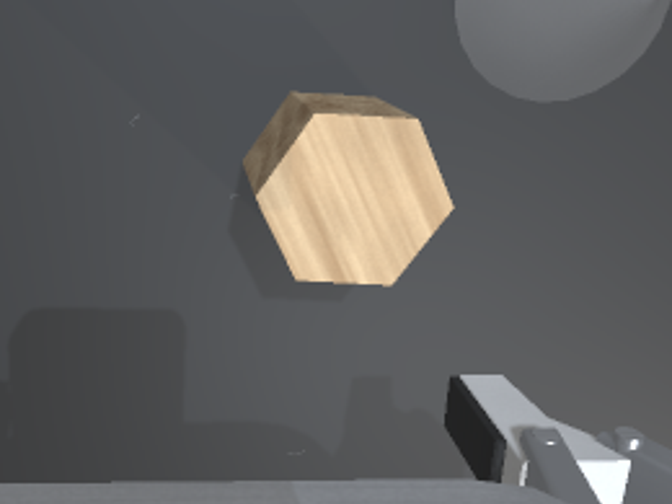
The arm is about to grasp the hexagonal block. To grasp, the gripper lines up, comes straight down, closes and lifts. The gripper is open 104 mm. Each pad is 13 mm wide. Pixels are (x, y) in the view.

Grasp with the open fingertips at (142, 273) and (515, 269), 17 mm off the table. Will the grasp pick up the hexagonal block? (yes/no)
no
